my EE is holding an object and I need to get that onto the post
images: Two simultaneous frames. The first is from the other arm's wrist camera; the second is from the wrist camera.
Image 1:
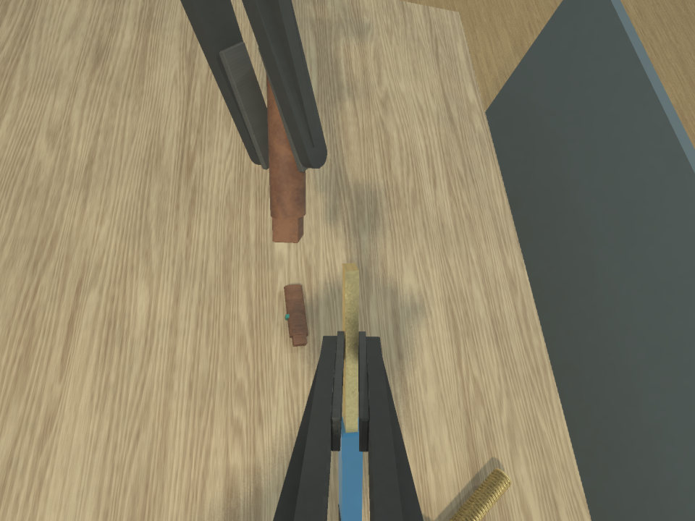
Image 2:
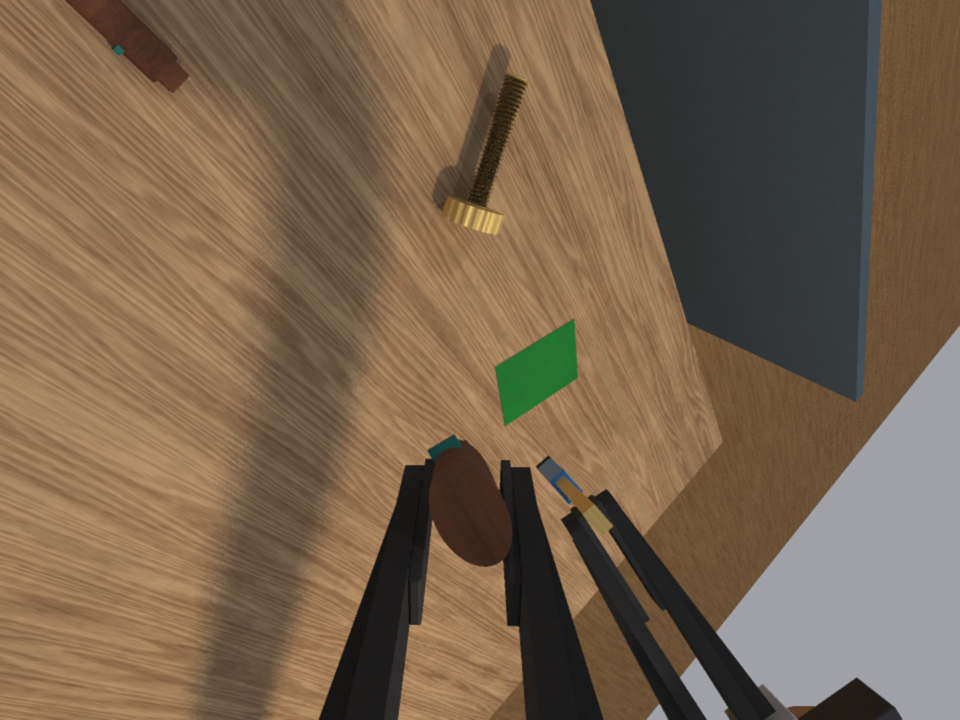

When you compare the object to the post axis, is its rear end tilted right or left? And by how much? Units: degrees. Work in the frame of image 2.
right, 2 degrees
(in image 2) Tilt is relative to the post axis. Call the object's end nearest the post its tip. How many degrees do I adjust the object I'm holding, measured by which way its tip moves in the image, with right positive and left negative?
2°
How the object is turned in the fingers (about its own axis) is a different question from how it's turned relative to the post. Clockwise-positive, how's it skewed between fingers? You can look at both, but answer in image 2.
-31°
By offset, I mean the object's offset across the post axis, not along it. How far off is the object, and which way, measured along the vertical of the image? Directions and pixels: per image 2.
15 mm toward the top
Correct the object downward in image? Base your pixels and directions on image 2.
Yes
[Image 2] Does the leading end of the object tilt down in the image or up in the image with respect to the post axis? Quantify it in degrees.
0 degrees
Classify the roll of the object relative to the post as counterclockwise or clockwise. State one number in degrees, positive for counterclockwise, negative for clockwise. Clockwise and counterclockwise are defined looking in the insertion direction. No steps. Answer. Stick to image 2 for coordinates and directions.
-11
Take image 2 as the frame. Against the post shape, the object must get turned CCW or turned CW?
CCW
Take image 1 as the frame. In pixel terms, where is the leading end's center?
[288, 238]
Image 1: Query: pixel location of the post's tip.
[350, 266]
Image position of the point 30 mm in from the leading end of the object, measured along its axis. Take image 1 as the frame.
[287, 158]
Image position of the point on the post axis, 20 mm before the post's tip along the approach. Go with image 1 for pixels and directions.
[350, 203]
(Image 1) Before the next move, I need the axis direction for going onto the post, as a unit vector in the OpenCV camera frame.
[0.00, 0.96, 0.29]
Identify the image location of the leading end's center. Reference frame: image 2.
[463, 468]
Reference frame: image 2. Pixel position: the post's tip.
[598, 520]
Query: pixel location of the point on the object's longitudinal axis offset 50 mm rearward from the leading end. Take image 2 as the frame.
[468, 500]
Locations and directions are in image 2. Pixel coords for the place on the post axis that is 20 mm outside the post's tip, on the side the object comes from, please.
[614, 536]
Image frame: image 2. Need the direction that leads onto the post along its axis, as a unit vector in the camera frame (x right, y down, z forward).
[-0.02, 0.03, 1.00]
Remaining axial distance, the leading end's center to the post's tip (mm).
1 mm
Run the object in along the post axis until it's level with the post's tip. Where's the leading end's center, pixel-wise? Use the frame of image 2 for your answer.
[463, 468]
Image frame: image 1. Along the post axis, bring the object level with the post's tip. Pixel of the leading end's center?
[288, 241]
